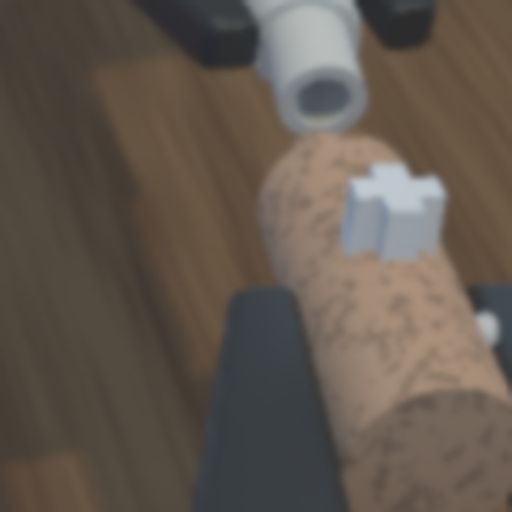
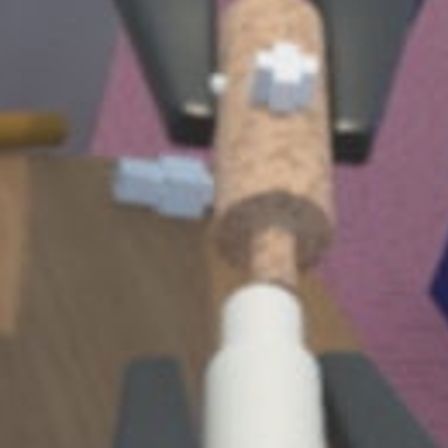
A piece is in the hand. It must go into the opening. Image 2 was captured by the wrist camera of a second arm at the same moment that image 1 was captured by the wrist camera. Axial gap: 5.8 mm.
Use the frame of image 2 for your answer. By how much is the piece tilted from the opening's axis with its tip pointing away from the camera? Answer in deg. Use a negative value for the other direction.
8.3
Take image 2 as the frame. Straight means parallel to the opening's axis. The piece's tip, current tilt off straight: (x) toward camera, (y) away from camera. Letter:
y
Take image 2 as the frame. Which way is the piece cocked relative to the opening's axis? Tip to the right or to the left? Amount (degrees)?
Left, 1.3°
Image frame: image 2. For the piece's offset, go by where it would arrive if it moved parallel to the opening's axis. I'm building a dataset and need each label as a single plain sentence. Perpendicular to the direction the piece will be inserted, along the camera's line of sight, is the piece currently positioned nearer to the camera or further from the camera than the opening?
It is positioned further from the camera.
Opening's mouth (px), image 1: x=323, y=102
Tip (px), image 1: x=315, y=153
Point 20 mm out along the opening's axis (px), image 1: x=364, y=244
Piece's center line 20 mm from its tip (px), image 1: x=362, y=273
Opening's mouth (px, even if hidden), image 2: x=261, y=317
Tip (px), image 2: x=273, y=294
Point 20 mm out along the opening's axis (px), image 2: x=258, y=205
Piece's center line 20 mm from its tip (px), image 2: x=272, y=167
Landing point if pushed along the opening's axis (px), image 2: x=274, y=329
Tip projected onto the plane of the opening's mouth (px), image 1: x=304, y=114
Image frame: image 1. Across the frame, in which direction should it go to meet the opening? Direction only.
right
